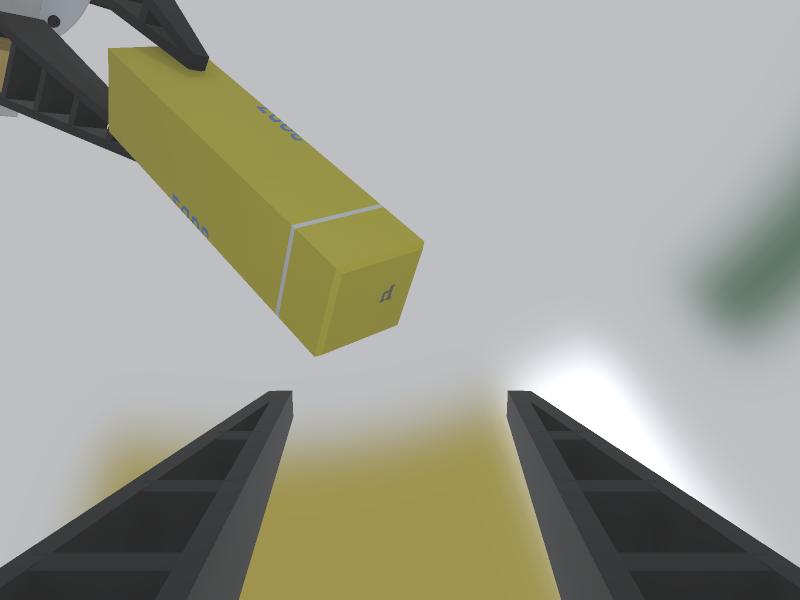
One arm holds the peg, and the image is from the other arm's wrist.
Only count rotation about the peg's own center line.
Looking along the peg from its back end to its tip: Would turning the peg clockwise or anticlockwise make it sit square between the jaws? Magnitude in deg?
15 degrees anticlockwise
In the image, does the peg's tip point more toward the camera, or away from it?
toward
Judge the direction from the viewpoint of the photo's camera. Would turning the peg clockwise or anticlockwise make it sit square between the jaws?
clockwise
